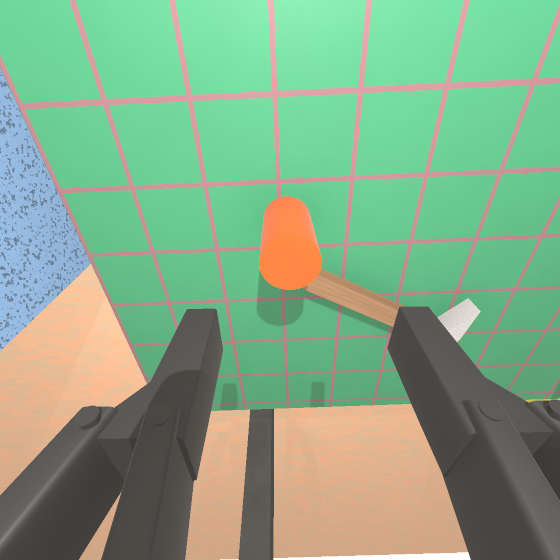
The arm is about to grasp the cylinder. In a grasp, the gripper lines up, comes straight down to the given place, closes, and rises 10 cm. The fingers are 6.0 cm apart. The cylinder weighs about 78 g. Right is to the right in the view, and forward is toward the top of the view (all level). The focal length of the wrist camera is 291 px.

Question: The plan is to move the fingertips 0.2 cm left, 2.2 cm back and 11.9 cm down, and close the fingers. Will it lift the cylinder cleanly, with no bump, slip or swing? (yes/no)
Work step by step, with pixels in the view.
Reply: Open fingertips: (246, 238) and (329, 237)
Their height above the table: 3.5 cm
Way in: clear.
The fingers overlap it by 3.7 cm from their tips.
Width at the pads: 3.8 cm
Once gripped, the pads press on it head-on.
Weight: about 78 g
Center of mass: (288, 238), 0.0 cm horizontally from the middle of where it's gripped
The pads can hold that.
Answer: yes

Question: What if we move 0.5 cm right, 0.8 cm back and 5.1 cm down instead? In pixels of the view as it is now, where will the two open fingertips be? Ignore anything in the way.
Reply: (247, 272) and (365, 270)

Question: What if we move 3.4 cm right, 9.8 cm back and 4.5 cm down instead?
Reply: (299, 392) and (389, 390)
